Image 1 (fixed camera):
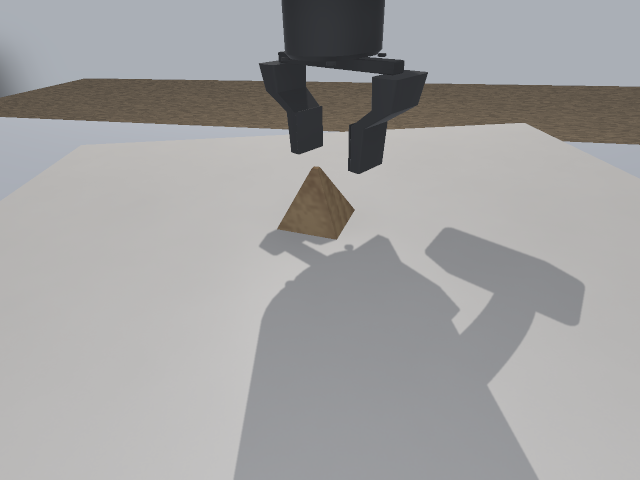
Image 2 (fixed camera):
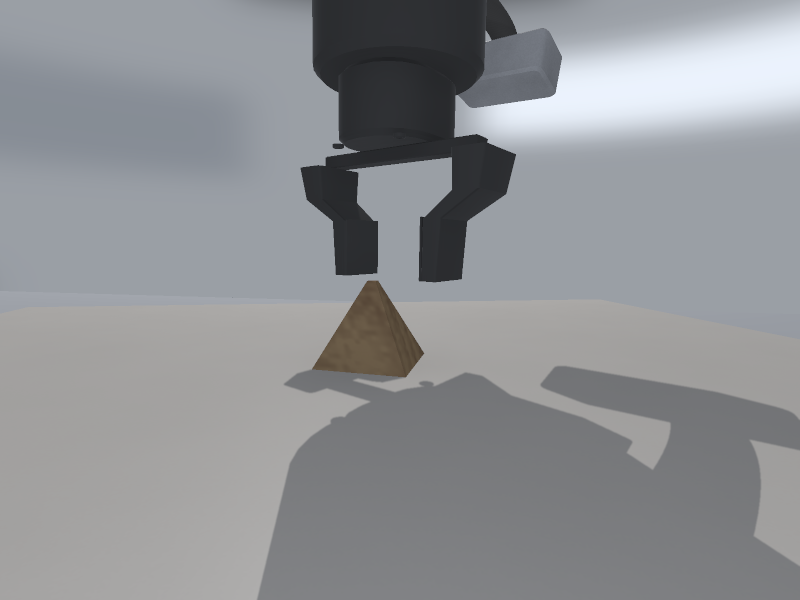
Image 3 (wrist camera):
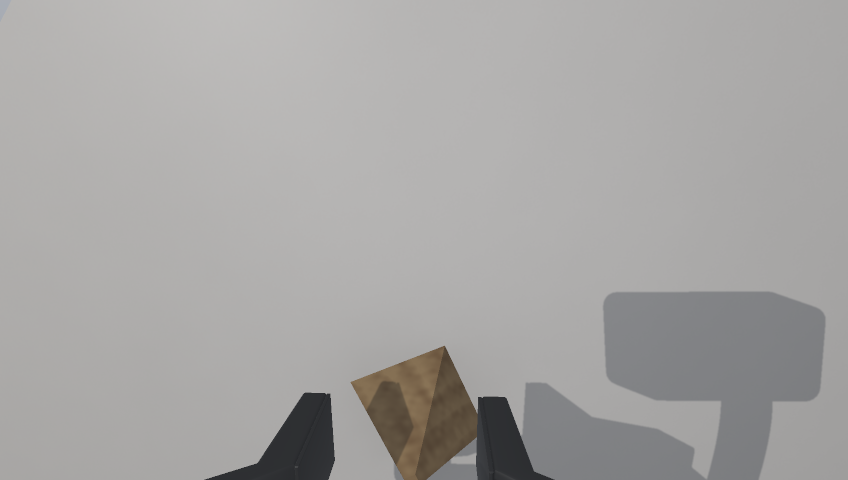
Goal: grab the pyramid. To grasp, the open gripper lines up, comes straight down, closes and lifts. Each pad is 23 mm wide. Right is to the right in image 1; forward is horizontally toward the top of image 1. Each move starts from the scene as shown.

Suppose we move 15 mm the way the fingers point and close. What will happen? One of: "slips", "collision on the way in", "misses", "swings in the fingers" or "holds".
slips

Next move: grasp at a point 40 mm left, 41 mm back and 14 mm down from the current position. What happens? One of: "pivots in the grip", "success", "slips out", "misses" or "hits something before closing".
misses
